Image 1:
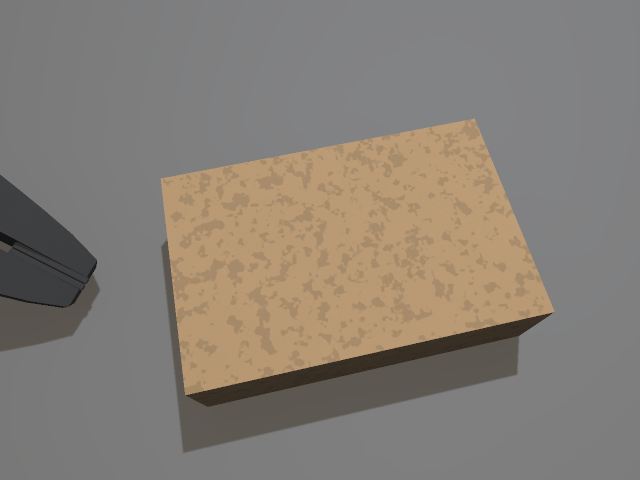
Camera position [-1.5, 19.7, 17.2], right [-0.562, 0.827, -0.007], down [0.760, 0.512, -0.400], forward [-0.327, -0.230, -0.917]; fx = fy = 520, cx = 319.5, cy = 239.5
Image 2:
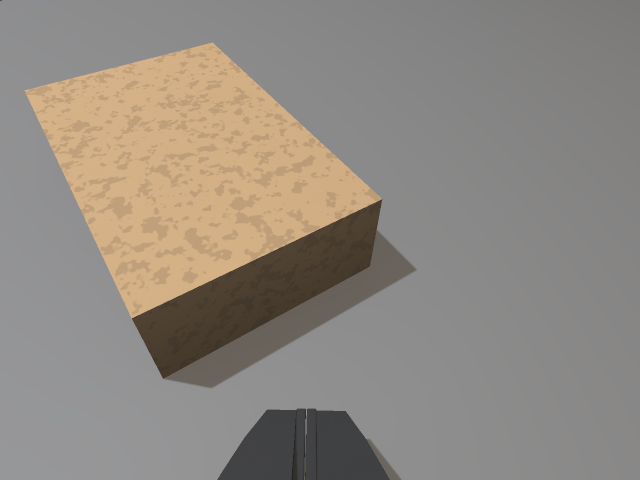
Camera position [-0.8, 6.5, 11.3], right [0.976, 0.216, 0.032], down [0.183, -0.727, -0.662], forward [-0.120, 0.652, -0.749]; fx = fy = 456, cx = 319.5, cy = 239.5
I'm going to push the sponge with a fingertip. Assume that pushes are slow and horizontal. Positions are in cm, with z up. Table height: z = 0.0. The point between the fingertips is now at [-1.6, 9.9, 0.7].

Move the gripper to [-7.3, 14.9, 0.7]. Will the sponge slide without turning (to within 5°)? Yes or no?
No
